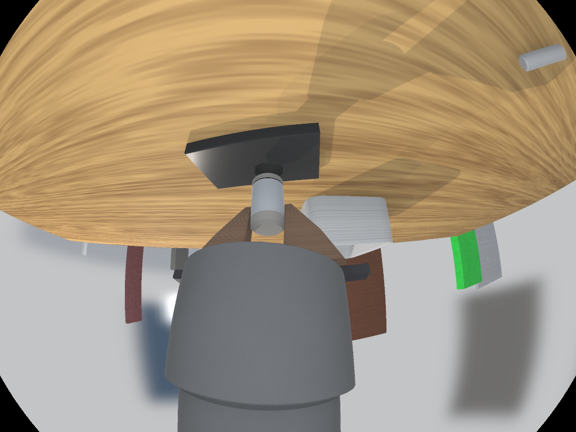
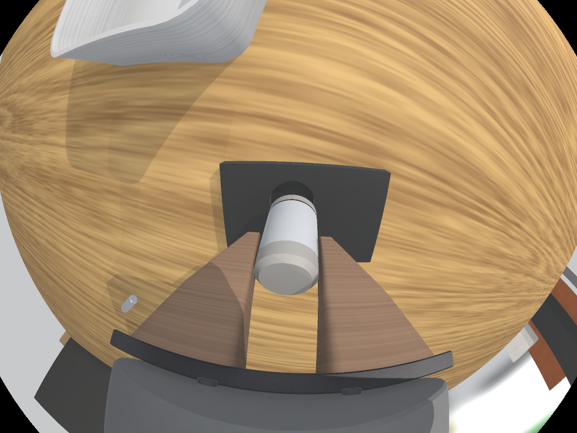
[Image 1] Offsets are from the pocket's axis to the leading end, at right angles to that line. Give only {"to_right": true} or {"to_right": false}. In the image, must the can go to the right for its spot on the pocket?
{"to_right": true}
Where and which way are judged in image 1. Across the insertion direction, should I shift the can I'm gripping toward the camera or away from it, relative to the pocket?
I should shift it away from the camera.
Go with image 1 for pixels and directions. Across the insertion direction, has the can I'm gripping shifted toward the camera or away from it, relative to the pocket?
It has shifted toward the camera.
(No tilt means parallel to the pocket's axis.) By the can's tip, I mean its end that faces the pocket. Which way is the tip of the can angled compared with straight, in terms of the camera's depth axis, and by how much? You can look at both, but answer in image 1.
Away from the camera, 11°
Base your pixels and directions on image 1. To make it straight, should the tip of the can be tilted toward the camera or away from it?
The tip should be tilted 11° toward the camera.
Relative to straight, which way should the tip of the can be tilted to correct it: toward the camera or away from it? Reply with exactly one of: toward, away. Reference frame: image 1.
toward
